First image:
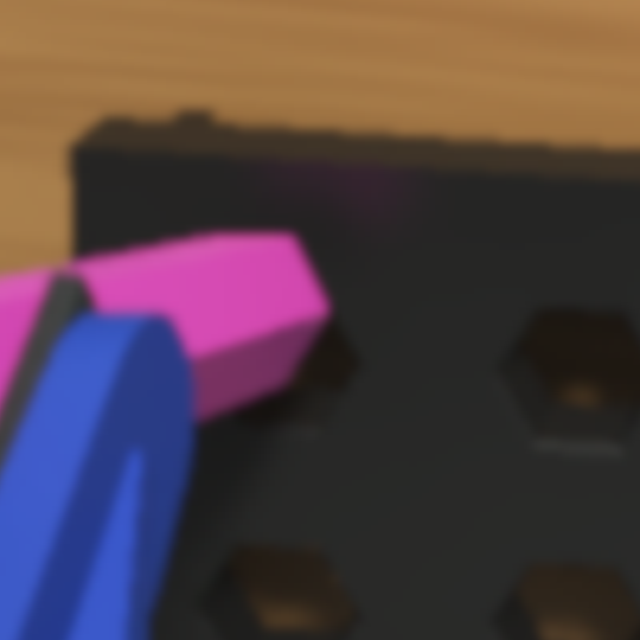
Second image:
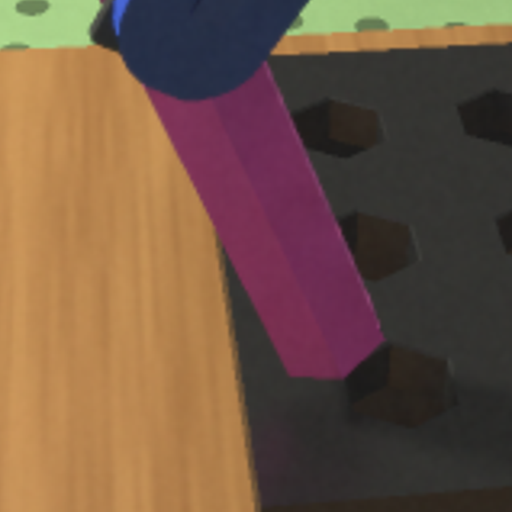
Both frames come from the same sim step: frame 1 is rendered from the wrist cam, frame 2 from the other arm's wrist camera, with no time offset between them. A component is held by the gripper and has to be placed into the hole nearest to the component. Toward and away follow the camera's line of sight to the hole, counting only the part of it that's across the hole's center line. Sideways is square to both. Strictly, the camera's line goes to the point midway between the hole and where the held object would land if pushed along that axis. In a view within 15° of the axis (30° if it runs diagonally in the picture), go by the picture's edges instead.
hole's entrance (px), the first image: (276, 361)
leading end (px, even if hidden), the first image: (250, 309)
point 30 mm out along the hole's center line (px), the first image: (123, 574)
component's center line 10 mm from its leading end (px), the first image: (204, 323)
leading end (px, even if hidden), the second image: (333, 344)
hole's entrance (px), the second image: (401, 383)
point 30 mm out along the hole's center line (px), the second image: (417, 167)
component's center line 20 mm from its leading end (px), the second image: (272, 213)
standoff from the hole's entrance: 6.4 mm
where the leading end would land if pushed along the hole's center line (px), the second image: (332, 387)
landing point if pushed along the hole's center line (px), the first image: (279, 273)
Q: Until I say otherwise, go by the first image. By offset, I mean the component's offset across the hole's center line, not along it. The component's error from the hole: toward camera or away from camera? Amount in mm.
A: Toward camera, 6.6 mm.
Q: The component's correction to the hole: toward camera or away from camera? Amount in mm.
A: Away from camera, 6.6 mm.
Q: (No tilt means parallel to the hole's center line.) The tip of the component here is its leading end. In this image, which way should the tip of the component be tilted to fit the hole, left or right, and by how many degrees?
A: Left, 11 degrees
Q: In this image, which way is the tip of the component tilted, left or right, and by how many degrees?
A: Right, 11 degrees
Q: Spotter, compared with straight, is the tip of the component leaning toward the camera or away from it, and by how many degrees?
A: Away from the camera, 17°
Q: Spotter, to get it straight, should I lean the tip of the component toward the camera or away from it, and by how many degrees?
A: Toward the camera, 17°
